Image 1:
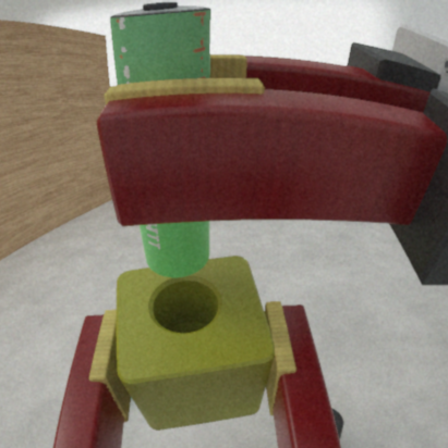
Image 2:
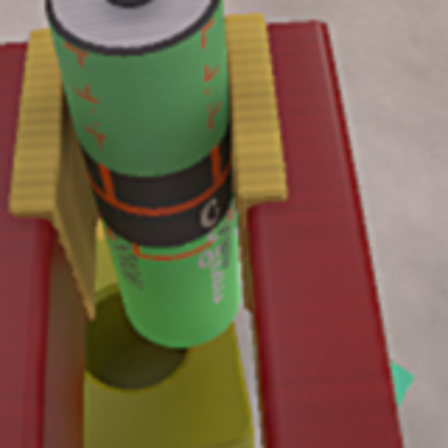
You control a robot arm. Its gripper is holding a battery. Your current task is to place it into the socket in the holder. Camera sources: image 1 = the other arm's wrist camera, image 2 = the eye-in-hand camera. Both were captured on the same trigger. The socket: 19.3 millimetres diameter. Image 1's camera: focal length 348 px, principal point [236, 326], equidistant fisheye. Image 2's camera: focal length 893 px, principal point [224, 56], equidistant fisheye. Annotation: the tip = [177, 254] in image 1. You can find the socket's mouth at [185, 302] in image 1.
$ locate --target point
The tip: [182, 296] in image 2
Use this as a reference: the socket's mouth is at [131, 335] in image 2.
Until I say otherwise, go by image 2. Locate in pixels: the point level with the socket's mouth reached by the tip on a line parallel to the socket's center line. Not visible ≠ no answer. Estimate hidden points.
[187, 325]
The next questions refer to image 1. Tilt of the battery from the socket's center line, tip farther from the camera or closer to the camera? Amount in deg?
0.0 degrees
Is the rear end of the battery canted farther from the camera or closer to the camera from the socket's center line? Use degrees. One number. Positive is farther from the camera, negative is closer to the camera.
0.0
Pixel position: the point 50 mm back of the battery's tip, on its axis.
[163, 79]
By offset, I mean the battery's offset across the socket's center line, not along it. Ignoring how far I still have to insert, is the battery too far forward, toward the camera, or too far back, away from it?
It's too far back.
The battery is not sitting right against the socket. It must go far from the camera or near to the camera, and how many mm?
Near to the camera, by 9.5 mm.
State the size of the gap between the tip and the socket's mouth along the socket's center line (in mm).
10.4 mm
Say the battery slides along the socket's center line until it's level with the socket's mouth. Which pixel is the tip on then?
[180, 278]
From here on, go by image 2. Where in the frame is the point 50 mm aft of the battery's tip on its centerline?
[147, 86]
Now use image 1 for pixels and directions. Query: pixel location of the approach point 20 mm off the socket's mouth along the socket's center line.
[178, 253]
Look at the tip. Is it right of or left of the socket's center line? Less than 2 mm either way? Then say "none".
none
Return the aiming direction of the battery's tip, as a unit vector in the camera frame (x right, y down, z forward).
[-0.05, 0.56, 0.83]
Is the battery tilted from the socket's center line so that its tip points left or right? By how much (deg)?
Left, 0.6 degrees
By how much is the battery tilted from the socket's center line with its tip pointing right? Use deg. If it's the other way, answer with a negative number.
-0.6
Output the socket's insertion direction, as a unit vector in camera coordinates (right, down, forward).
[-0.04, 0.55, 0.83]
